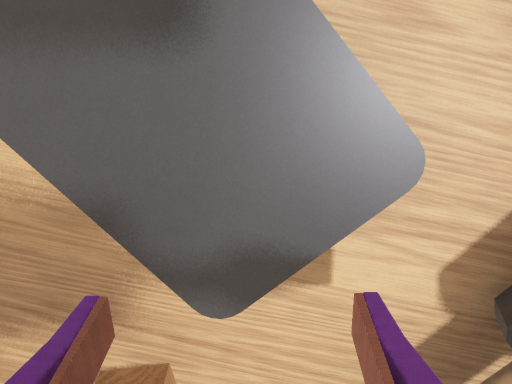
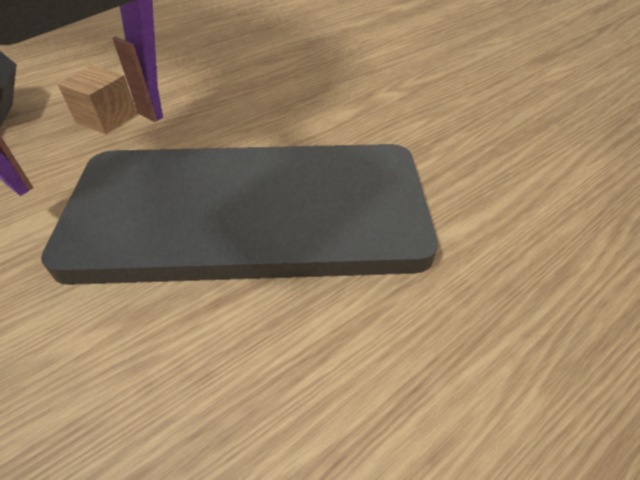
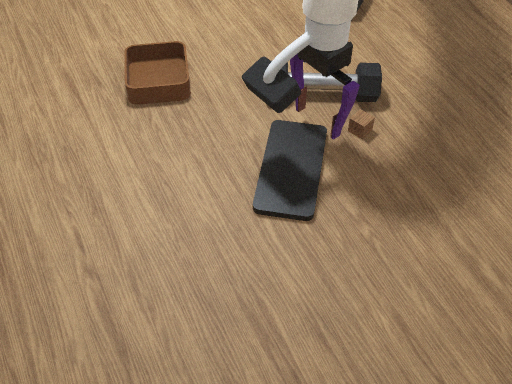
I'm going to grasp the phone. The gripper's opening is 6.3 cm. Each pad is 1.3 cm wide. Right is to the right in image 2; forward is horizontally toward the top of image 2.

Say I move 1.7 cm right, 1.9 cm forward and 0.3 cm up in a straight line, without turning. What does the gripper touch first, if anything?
Nothing
